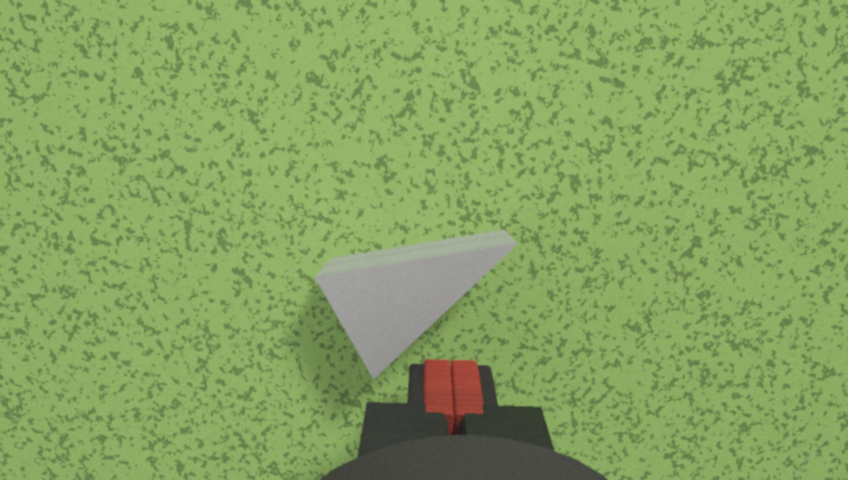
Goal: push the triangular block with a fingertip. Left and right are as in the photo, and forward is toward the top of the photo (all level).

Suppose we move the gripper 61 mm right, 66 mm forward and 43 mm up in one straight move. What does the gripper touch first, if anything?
Nothing

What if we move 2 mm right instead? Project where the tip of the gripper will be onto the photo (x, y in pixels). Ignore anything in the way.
(455, 389)

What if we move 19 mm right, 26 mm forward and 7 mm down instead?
(507, 302)

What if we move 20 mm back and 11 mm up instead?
(449, 466)

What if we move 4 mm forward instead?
(448, 376)
